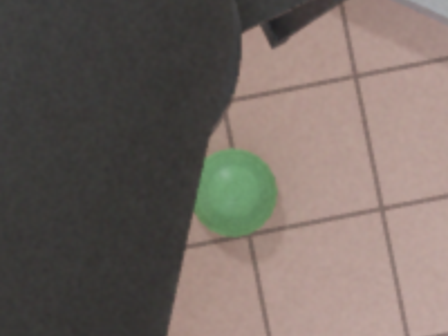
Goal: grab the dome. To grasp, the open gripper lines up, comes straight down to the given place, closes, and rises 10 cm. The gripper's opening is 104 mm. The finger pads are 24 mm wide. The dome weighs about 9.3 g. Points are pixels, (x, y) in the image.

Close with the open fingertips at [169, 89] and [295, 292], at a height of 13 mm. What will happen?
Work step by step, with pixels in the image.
Way in: clear.
The fingers overlap it by 6 mm from their tips.
They meet a corner or a slope.
That's too steep for friction to hold.
Answer: It slips out of the fingers as they lift.
